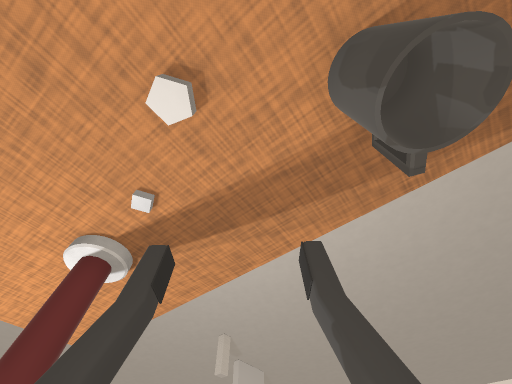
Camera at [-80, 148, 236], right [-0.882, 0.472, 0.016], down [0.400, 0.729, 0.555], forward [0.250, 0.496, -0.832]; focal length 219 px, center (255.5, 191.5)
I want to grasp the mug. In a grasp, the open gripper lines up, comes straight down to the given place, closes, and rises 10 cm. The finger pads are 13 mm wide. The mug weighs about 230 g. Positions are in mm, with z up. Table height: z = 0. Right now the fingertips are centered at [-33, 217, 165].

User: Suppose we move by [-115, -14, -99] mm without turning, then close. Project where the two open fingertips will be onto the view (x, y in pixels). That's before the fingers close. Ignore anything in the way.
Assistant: [332, 74] and [420, 72]

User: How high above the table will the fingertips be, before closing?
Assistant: 65 mm

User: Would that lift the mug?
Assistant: Yes
